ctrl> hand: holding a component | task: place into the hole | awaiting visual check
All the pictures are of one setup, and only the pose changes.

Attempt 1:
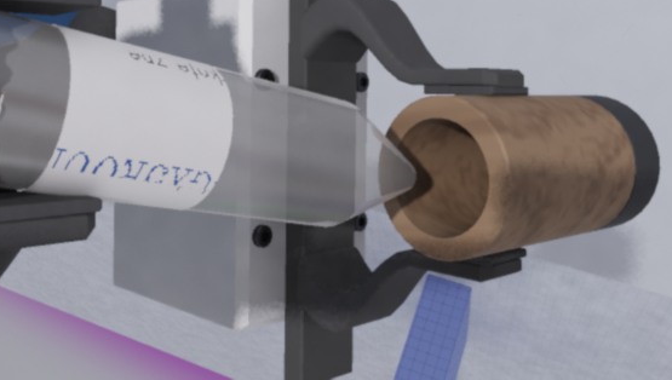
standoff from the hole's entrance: 4.2 mm

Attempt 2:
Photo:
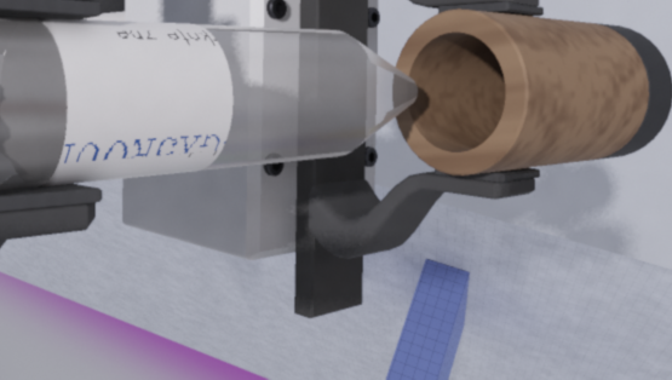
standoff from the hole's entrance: 4.9 mm

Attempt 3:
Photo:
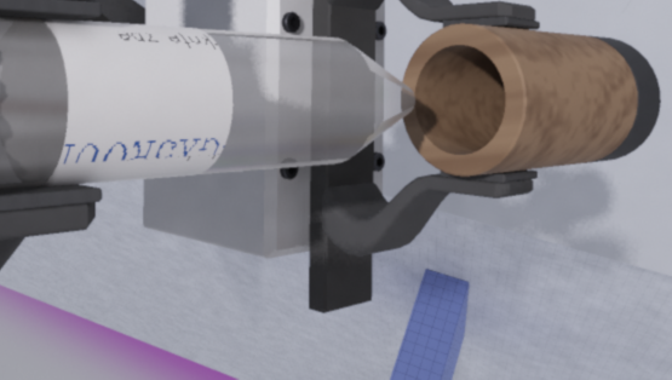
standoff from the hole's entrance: 15.5 mm

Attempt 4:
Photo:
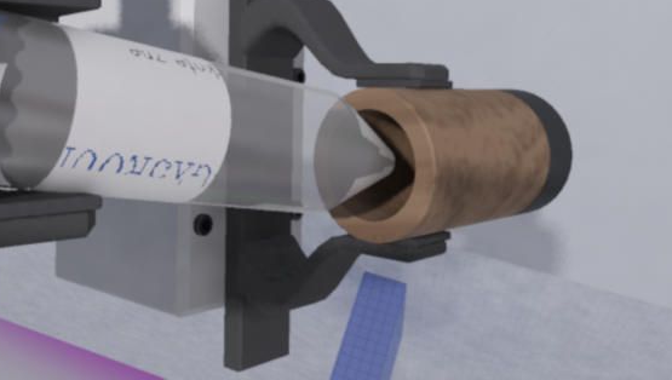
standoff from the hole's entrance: 1.8 mm
